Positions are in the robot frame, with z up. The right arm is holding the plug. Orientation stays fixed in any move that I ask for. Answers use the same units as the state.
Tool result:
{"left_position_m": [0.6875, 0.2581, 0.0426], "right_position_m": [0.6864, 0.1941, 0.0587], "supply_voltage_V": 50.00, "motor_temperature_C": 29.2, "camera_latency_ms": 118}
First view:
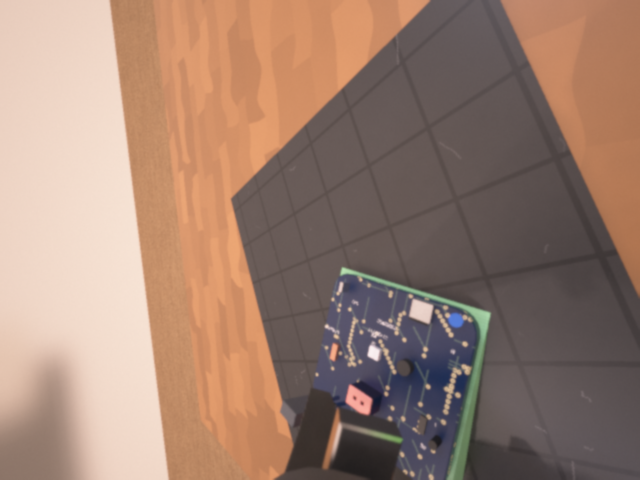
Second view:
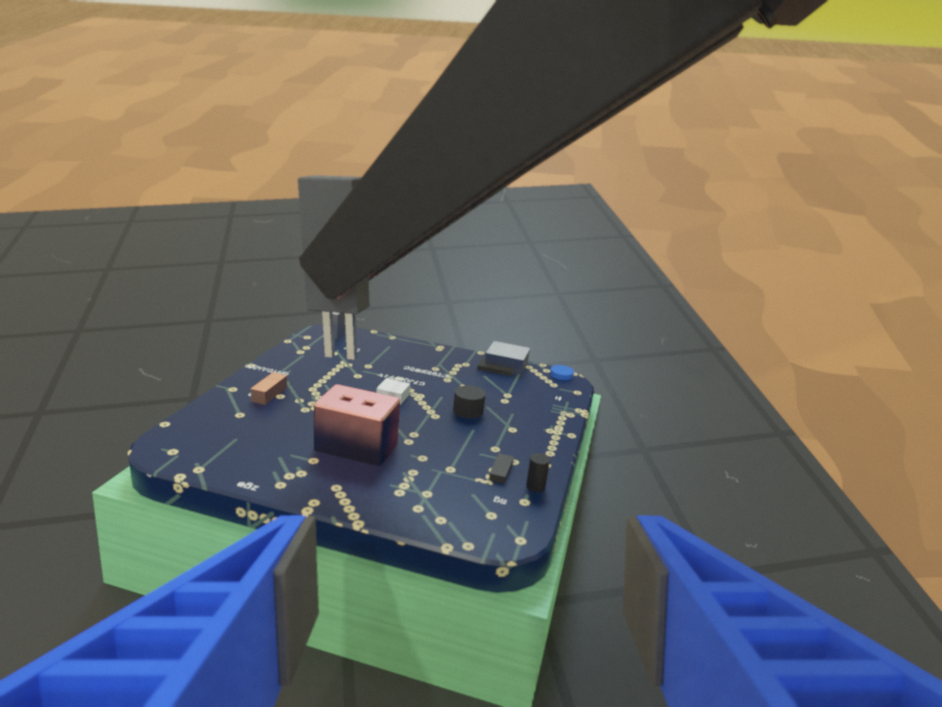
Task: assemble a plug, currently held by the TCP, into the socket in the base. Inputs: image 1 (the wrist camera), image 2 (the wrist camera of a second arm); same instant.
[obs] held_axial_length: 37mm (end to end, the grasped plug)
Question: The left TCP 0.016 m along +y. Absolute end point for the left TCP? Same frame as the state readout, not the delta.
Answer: [0.6875, 0.2741, 0.0426]
